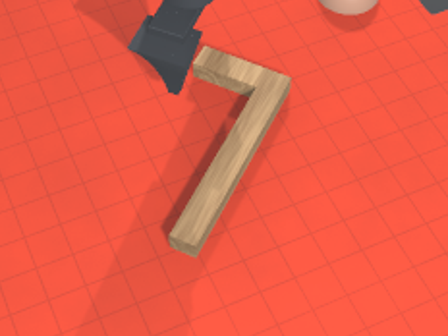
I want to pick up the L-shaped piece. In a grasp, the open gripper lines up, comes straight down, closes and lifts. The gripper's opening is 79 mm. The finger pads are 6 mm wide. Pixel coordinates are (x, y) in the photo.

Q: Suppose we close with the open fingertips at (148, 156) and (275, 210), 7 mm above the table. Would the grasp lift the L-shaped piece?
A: Yes
